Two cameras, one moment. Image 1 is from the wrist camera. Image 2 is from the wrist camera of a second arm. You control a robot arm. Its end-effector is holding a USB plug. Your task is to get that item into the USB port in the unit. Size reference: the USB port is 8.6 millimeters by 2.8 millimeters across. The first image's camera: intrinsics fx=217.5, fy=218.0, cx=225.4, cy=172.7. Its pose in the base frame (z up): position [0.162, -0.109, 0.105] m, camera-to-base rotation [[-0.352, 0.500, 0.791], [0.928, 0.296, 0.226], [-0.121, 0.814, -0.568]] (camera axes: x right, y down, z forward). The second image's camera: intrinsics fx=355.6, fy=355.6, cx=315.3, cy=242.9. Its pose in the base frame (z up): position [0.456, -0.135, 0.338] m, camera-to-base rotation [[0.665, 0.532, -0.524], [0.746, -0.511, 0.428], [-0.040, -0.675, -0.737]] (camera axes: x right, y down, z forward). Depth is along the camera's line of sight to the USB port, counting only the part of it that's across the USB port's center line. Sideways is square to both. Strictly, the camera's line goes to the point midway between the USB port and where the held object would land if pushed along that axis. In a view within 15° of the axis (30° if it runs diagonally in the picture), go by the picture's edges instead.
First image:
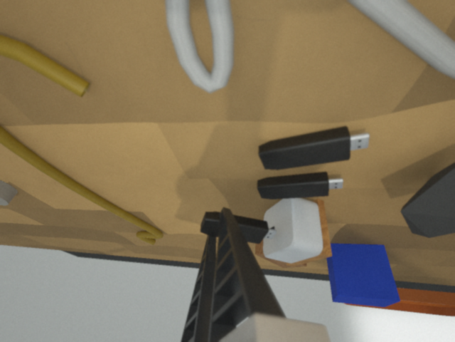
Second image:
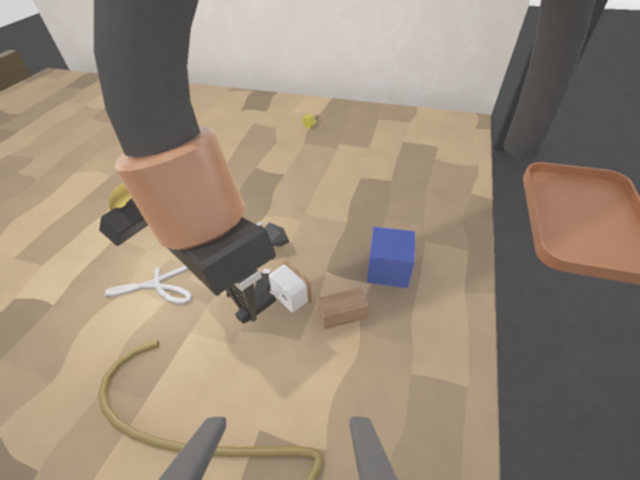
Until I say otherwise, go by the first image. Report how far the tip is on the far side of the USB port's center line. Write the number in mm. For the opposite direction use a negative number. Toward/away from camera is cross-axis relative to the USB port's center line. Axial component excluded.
-9.4
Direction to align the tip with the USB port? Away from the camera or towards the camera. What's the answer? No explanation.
Away
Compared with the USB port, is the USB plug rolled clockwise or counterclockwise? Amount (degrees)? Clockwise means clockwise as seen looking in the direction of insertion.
Can't tell exactly from this view: somewhere between 9.0° counterclockwise and 37.0° counterclockwise. A closer look or another angle would help.
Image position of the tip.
(273, 234)
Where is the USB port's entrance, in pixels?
(271, 230)
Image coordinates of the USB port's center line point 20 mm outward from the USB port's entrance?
(243, 222)
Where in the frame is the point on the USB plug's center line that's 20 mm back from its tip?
(243, 229)
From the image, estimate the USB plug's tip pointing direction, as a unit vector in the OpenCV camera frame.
[0.95, 0.22, 0.22]
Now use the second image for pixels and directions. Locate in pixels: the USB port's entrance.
(284, 297)
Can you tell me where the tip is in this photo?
(276, 291)
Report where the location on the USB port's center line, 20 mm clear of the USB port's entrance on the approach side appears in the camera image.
(268, 310)
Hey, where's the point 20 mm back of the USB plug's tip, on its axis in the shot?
(260, 303)
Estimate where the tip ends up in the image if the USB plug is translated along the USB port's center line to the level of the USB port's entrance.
(279, 289)
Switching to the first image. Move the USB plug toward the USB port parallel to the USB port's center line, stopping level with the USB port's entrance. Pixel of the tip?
(277, 235)
